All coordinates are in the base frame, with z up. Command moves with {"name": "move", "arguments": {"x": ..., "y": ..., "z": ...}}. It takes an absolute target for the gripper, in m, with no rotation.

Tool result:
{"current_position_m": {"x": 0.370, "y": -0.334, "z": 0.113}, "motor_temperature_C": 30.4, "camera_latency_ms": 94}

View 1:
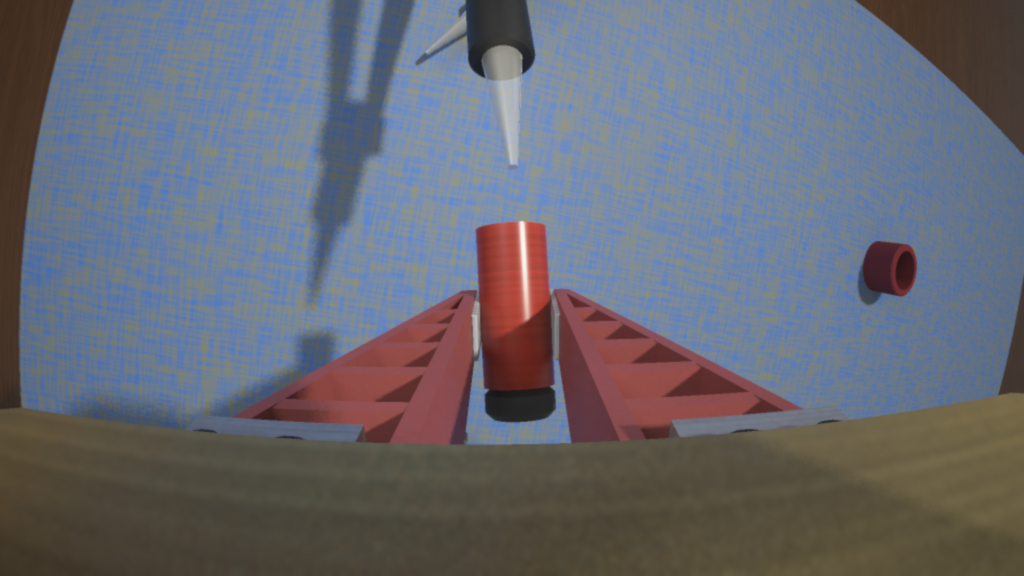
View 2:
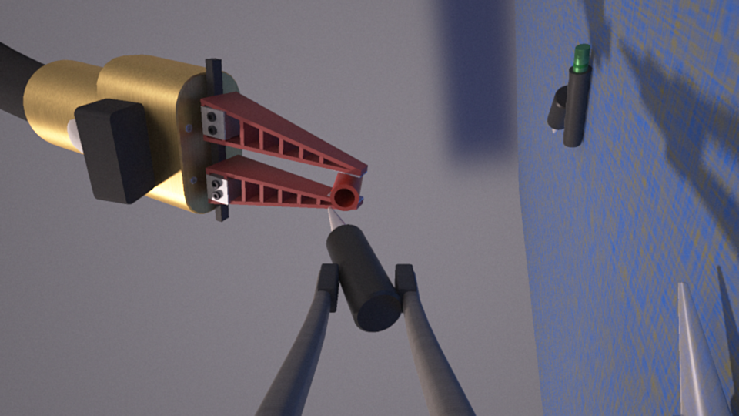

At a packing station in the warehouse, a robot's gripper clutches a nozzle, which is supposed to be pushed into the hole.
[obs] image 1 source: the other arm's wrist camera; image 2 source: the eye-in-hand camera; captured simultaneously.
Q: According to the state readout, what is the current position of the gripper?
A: {"x": 0.370, "y": -0.334, "z": 0.113}
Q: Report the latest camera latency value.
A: 94 ms
